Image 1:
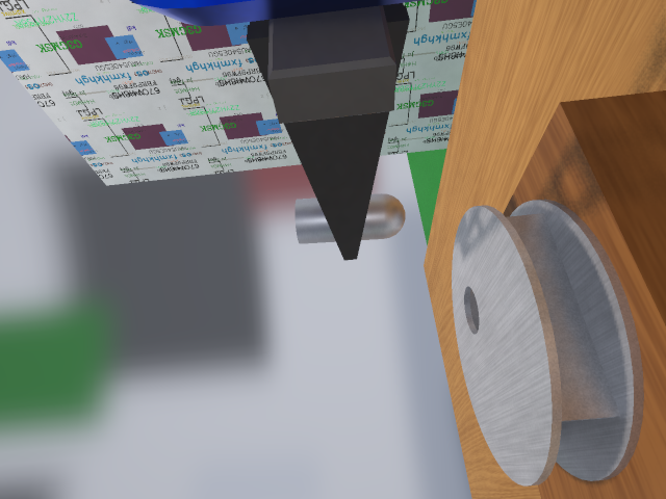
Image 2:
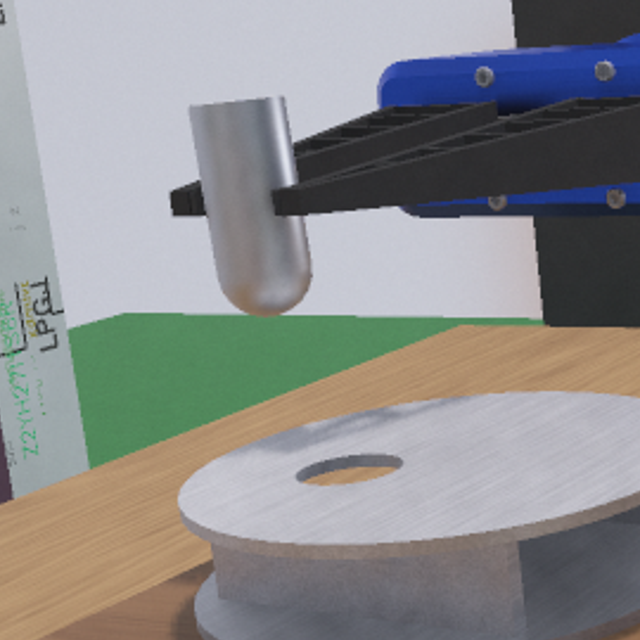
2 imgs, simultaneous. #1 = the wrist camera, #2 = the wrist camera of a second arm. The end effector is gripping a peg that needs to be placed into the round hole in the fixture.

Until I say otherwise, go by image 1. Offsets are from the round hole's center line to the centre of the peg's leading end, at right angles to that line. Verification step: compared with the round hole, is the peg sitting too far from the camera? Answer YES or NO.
NO
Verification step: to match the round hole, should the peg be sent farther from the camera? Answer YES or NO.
YES
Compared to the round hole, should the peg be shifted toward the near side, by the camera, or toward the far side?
Toward the far side, 4.9 mm.
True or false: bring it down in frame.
True
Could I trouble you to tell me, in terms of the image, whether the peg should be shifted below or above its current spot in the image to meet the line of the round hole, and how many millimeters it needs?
Below, 38.4 mm
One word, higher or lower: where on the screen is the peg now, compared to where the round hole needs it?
higher
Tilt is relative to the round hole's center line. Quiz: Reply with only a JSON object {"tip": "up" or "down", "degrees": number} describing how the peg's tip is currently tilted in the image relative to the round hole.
{"tip": "down", "degrees": 2}
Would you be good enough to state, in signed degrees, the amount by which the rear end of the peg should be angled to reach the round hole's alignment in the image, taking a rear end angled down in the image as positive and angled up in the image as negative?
+2°
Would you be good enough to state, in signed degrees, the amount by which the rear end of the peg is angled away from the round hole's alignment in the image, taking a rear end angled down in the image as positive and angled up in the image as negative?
-2°
